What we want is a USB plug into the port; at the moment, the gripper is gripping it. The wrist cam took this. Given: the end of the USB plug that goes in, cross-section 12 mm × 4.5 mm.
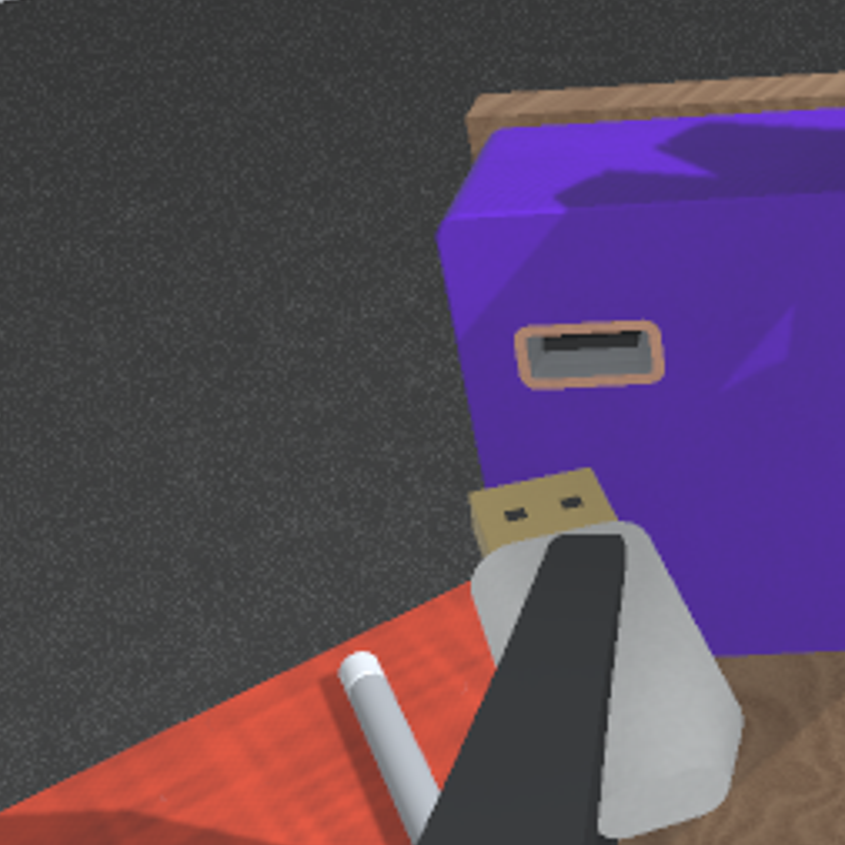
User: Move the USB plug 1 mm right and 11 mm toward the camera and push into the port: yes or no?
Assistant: No. Tilt the USB plug's tail end 20.9° left and 8.4° away from the camera, pivoting on its tip. Roll it 3.6° counterclockwise, as seen from its tail end. Then make that move, and push it straight in.
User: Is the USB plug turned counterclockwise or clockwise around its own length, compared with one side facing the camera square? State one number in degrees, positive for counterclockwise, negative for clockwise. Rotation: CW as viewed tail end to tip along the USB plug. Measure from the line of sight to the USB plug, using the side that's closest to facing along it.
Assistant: -14.4
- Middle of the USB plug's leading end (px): (532, 497)
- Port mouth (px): (589, 355)
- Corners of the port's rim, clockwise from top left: (524, 336), (648, 329), (654, 373), (532, 379)
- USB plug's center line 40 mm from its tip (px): (649, 769)
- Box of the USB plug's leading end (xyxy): [468, 465, 594, 530]
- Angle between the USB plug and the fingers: 22.5°
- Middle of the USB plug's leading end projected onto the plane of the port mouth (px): (551, 436)
